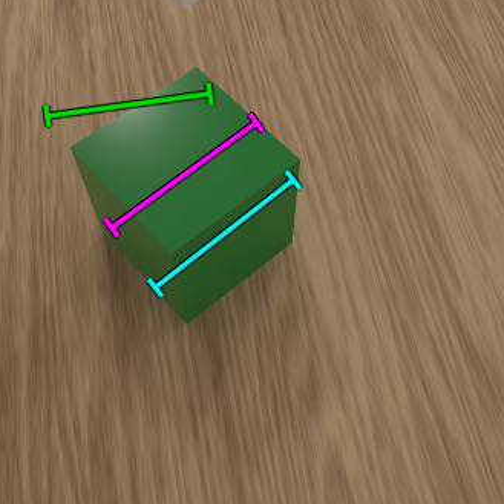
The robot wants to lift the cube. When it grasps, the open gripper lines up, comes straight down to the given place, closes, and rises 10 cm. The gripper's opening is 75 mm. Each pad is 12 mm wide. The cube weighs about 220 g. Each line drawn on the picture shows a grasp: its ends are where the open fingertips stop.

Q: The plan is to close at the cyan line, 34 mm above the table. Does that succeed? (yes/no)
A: yes
